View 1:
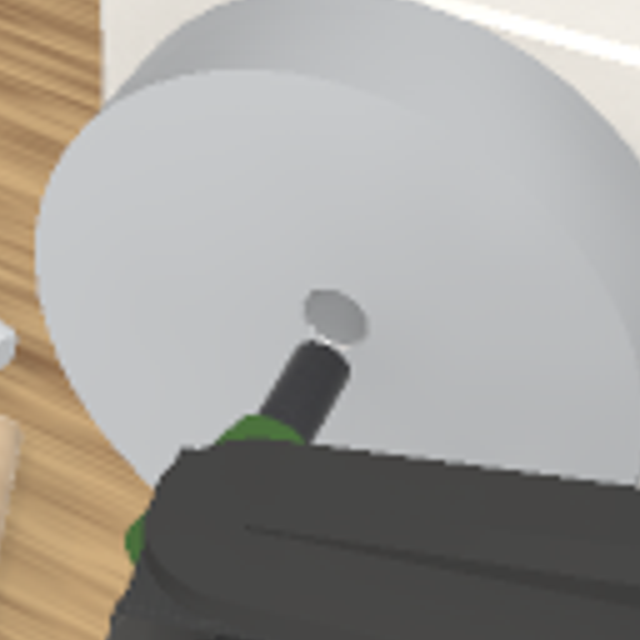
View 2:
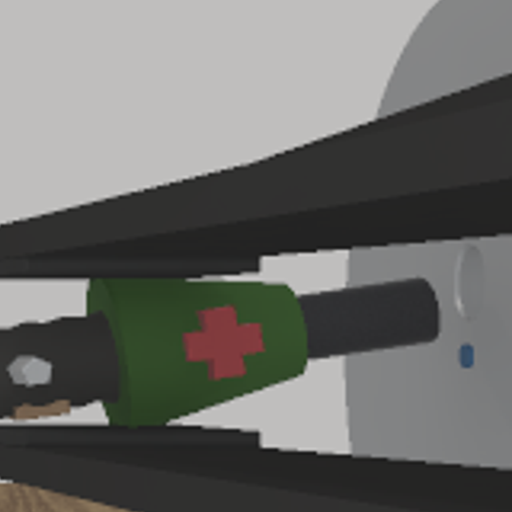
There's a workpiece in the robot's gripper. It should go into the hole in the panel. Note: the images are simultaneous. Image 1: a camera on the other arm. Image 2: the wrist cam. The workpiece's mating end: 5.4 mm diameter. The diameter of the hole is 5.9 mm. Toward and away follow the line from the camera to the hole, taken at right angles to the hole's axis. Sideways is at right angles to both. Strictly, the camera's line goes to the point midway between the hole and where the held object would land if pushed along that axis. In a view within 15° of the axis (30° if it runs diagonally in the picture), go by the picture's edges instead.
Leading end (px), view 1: [323, 362]
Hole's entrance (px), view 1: [334, 319]
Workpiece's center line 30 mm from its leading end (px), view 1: [171, 621]
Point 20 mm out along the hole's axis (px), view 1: [236, 460]
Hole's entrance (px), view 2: [469, 282]
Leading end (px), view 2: [427, 309]
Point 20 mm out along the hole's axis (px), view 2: [204, 284]
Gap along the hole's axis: 3 mm
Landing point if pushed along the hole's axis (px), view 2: [471, 309]
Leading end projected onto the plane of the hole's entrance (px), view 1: [338, 340]

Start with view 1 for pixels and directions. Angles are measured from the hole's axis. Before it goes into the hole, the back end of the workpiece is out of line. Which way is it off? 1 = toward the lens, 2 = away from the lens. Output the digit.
2

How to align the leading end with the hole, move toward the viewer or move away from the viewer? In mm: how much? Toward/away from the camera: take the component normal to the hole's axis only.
Toward, 2 mm

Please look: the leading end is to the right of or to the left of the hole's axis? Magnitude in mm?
Right, 1 mm
